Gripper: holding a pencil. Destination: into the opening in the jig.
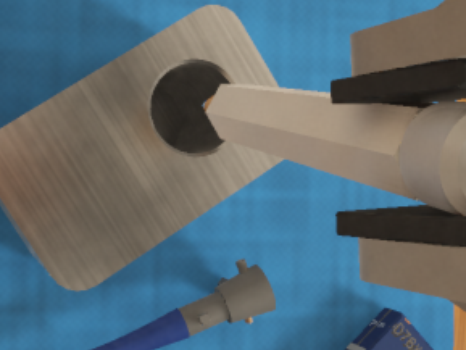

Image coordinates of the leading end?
(205, 105)
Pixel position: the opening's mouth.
(195, 107)
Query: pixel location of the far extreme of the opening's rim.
(237, 96)
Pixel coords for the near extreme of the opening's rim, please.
(152, 119)
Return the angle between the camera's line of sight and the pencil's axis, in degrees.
16
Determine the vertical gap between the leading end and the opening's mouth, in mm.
11
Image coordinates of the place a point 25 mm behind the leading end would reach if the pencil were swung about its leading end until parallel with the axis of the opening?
(250, 92)
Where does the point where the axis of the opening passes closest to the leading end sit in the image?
(211, 103)
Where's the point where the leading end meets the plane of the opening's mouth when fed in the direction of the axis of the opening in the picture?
(189, 109)
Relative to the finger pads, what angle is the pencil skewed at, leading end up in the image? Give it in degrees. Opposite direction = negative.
7
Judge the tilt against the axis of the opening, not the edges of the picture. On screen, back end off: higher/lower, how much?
Lower, 7°
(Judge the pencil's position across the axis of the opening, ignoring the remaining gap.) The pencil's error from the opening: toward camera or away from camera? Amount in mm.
Toward camera, 1 mm.
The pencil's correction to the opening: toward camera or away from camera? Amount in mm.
Away from camera, 1 mm.
